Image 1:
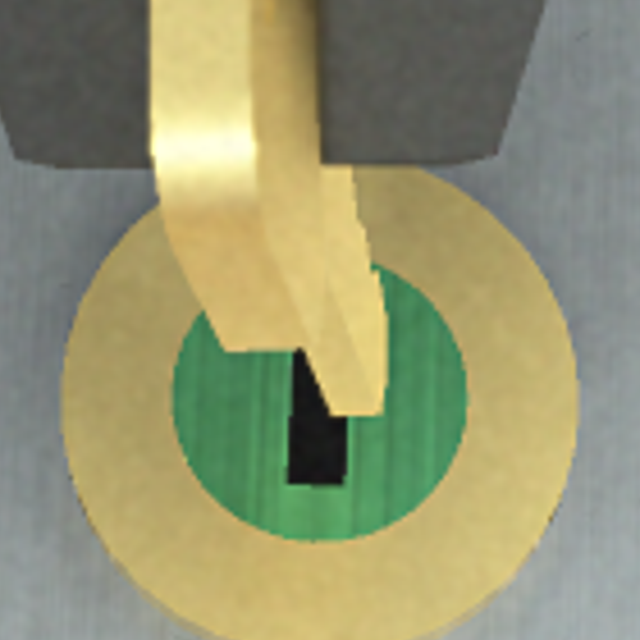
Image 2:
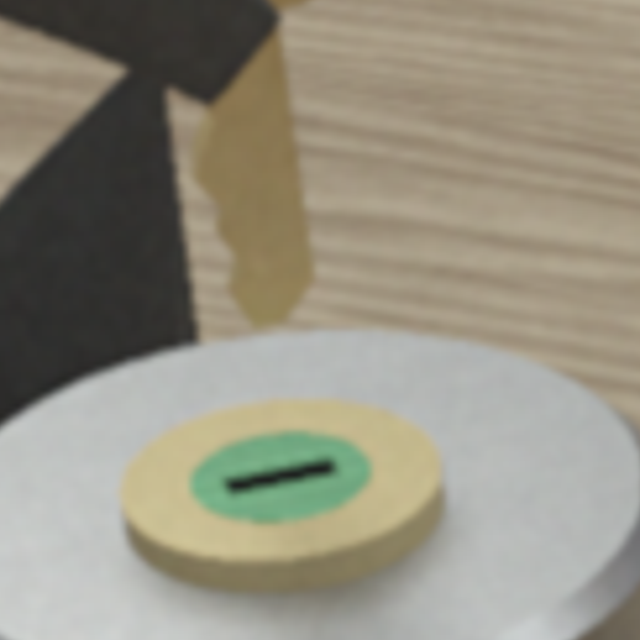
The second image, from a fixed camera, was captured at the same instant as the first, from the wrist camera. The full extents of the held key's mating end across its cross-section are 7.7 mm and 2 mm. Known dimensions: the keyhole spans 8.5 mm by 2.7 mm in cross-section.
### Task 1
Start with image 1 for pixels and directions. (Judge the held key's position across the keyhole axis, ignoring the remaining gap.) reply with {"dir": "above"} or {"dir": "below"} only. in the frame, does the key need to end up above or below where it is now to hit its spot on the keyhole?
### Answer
{"dir": "above"}

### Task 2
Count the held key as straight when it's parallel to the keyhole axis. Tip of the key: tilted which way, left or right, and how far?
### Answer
8° to the right

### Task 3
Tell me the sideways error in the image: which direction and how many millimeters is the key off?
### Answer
Right, 2 mm

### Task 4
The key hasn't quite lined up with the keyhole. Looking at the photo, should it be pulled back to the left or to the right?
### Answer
It should be pulled back to the left.

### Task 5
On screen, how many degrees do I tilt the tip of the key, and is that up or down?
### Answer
2°, up

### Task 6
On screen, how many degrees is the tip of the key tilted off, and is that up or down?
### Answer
2°, down

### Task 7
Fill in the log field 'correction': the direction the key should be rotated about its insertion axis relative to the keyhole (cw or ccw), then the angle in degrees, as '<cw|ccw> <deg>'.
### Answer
cw 3

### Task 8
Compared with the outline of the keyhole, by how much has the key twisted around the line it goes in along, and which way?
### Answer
Anticlockwise, 3°.
